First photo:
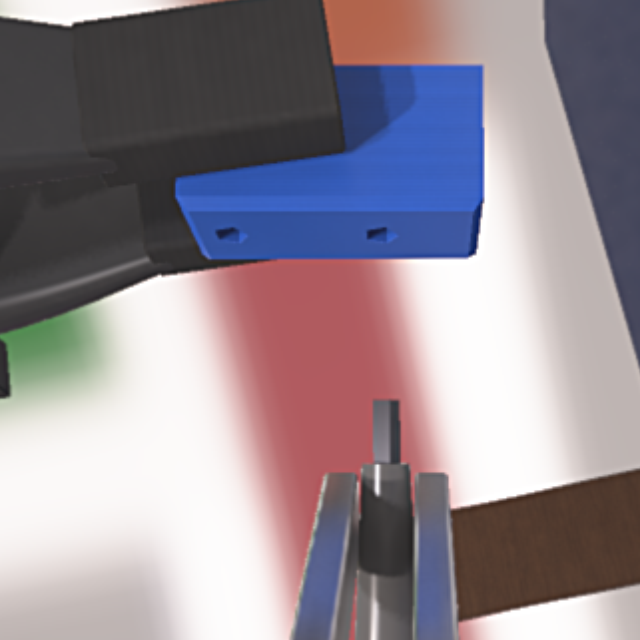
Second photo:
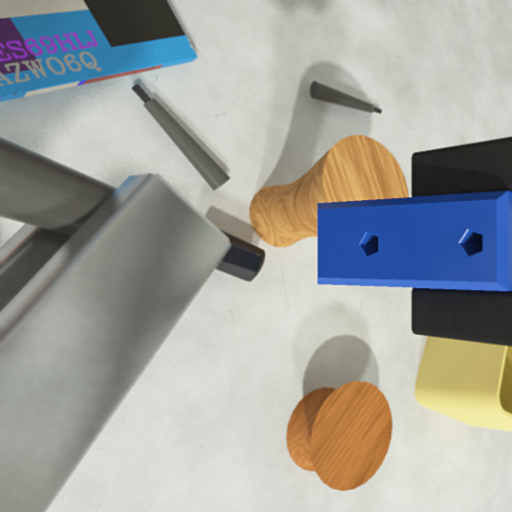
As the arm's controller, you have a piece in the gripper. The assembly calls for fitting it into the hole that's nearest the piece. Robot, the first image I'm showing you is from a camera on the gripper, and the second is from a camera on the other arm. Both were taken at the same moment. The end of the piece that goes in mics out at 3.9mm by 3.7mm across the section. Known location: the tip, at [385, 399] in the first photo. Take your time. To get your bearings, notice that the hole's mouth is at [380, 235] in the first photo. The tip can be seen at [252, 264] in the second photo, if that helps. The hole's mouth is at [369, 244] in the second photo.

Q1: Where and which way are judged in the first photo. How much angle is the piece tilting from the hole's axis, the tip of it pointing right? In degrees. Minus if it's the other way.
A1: -1.0
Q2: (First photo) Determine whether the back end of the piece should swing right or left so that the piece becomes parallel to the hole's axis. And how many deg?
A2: 1.0 deg left
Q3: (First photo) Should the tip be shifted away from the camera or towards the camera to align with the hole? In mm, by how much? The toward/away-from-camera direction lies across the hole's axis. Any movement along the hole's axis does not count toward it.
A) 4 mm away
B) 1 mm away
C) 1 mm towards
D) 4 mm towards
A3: A
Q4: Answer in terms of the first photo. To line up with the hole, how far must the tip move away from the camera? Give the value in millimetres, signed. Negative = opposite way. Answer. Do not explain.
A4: 4
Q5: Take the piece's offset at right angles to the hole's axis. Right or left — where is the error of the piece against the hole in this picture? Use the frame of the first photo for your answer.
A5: Right
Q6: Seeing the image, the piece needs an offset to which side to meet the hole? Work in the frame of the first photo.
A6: The left
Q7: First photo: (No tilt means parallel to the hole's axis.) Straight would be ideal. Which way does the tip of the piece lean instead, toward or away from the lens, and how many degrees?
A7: Toward the lens, 16.9°
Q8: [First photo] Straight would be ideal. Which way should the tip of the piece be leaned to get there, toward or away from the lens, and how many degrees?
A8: Away from the lens, 16.9°
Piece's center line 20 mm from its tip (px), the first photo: [386, 542]
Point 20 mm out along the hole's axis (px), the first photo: [379, 364]
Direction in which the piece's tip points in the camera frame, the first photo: [-0.01, -0.99, -0.12]
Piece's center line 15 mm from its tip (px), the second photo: [150, 230]
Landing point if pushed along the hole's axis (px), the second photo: [365, 262]
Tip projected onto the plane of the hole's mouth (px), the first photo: [386, 223]
